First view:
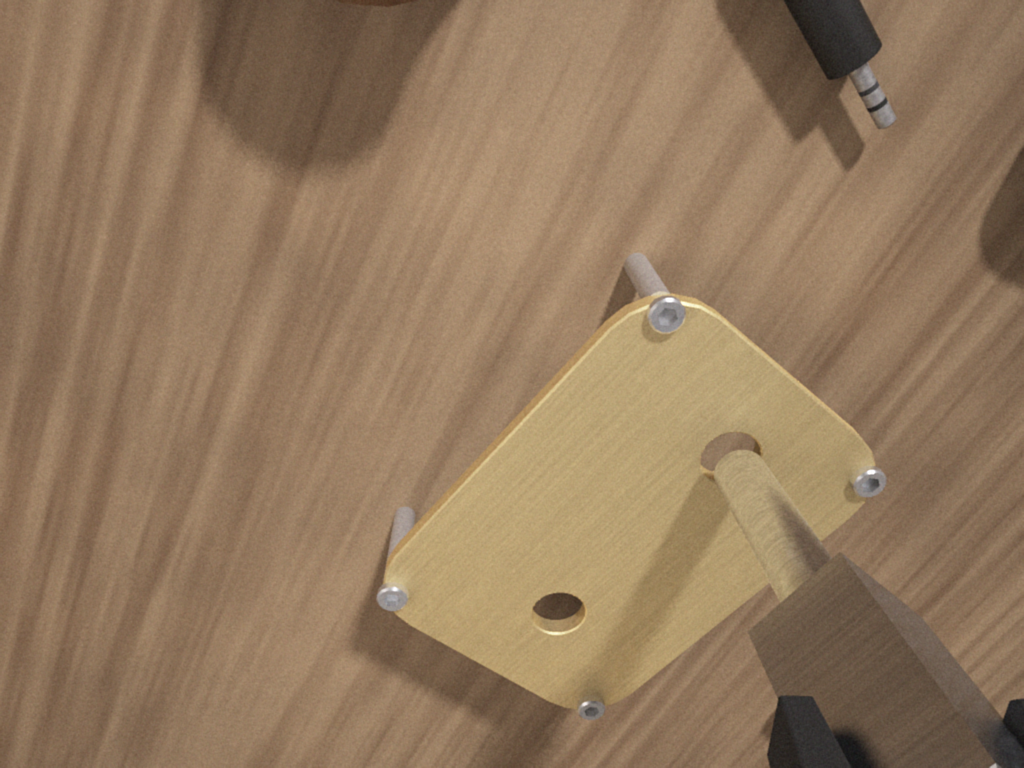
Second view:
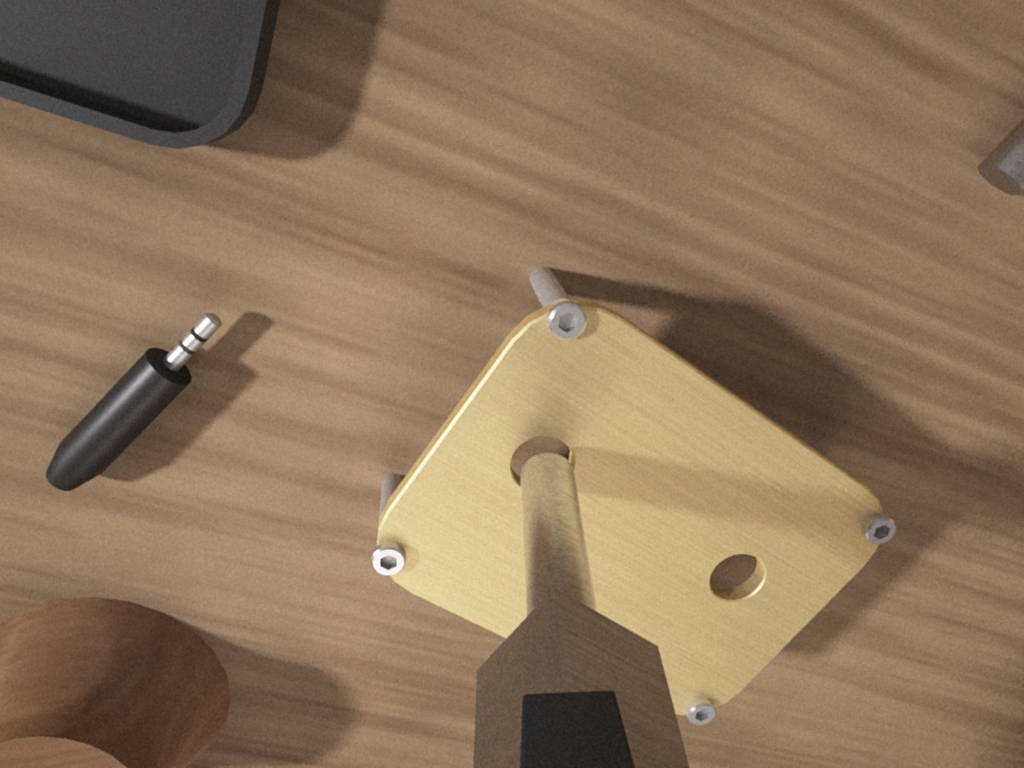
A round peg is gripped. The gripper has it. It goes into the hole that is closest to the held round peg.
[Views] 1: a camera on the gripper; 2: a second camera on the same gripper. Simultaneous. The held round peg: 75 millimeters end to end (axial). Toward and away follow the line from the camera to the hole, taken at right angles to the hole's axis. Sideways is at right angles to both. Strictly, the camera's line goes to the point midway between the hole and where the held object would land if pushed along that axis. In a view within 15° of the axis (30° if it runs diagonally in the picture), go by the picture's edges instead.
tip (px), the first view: (739, 472)
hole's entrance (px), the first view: (731, 458)
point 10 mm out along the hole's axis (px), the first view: (747, 489)
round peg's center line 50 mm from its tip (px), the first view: (858, 663)
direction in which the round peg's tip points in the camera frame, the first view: [0.00, -0.36, 0.93]
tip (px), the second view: (547, 476)
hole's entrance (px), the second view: (542, 465)
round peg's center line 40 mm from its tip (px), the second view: (565, 642)
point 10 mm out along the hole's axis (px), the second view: (551, 493)
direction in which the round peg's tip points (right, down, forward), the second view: [-0.01, -0.43, 0.90]
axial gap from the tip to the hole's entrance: 4.6 mm
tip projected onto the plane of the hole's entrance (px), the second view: (543, 463)
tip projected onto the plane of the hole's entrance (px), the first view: (732, 459)

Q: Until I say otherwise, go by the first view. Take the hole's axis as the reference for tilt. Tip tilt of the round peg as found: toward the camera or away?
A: As found, the tip is tilted 6.1° away from the camera.

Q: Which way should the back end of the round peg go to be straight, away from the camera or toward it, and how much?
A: Away from the camera, 6.1 degrees.
